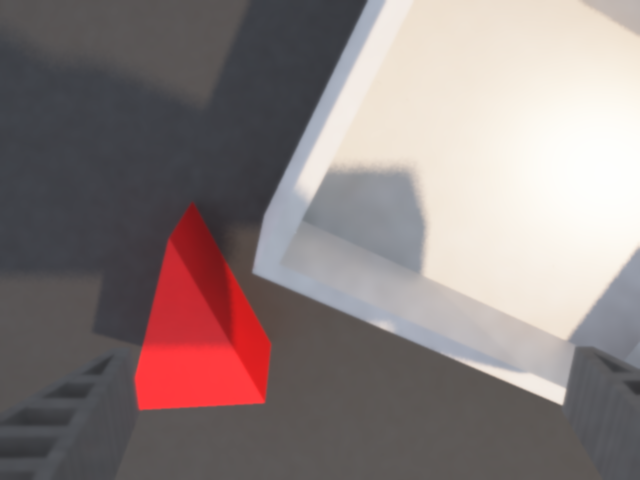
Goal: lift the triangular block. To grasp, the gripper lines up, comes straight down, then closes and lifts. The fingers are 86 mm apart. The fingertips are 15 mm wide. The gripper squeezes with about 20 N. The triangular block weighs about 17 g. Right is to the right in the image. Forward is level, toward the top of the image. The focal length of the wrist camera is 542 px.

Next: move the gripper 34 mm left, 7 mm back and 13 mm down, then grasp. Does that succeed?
No

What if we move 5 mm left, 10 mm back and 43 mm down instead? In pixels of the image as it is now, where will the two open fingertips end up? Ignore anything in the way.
[166, 316] and [474, 316]

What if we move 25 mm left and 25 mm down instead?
[58, 316] and [418, 315]

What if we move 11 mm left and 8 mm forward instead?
[70, 347] and [517, 346]
